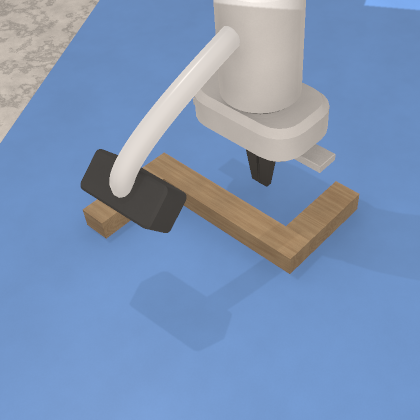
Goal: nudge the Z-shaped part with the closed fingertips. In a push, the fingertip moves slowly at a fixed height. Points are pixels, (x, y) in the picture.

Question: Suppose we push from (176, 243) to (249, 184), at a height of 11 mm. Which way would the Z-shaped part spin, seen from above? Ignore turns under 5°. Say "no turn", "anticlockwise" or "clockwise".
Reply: no turn
